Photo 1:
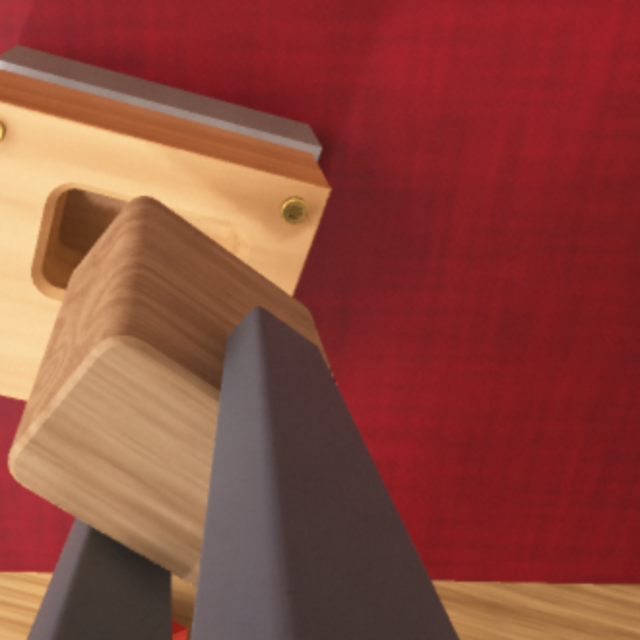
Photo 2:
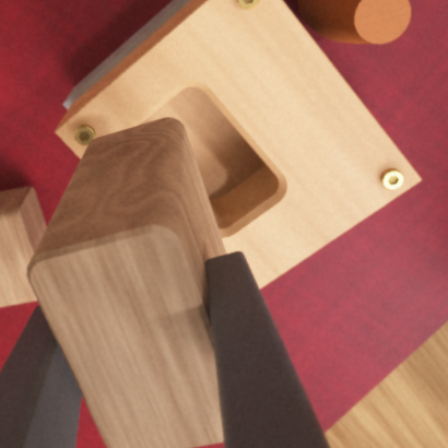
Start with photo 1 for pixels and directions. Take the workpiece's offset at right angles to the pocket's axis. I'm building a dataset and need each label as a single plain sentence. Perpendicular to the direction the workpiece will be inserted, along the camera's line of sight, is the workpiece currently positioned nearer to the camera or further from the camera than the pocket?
It is positioned nearer to the camera.
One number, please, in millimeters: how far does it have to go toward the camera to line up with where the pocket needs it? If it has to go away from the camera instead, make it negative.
-6.5 mm
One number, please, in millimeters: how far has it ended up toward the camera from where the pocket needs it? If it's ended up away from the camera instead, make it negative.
+6.5 mm
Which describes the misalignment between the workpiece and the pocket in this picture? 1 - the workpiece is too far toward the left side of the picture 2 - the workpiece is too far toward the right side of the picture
2
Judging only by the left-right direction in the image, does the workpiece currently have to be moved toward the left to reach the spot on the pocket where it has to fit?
Yes
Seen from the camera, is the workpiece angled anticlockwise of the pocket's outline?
No
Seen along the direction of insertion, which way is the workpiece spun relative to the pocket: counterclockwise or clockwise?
It's spun clockwise.
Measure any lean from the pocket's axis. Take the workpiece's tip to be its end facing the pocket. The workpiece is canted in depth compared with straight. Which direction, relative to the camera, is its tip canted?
Away from the camera
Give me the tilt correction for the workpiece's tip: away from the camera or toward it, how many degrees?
Toward the camera, 2°
